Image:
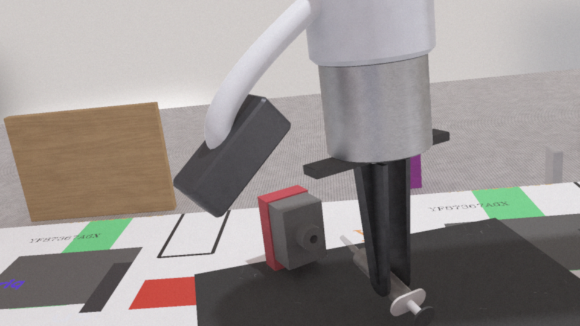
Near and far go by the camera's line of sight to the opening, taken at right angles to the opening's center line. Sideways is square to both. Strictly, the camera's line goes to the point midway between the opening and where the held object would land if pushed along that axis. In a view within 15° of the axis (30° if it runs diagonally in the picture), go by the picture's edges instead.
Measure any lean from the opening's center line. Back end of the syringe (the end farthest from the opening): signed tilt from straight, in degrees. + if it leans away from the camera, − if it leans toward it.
9°

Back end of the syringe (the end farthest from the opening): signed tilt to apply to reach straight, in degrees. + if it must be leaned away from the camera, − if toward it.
-9°

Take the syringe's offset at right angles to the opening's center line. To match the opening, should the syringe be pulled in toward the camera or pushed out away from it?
Pulled in

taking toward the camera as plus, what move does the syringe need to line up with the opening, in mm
+8.9 mm

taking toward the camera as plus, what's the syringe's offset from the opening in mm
-8.9 mm

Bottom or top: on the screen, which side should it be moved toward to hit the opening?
bottom

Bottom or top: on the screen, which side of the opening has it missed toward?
top

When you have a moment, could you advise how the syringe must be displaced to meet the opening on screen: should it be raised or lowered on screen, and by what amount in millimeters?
Lowered, 12.1 mm

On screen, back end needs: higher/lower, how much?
Higher, 10°

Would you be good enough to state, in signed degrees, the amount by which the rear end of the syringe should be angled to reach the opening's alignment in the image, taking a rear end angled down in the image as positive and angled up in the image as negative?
-10°
